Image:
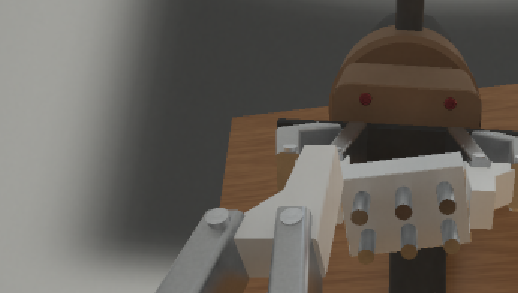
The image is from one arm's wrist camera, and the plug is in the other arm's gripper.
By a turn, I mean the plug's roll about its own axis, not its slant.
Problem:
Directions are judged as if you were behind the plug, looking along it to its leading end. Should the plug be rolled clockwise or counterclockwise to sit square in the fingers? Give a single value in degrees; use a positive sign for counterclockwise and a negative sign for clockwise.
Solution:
10
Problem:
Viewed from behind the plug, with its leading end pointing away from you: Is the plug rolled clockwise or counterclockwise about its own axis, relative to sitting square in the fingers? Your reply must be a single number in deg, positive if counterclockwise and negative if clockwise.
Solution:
-10
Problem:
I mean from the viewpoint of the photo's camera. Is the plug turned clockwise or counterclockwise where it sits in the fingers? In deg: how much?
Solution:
counterclockwise, 10°
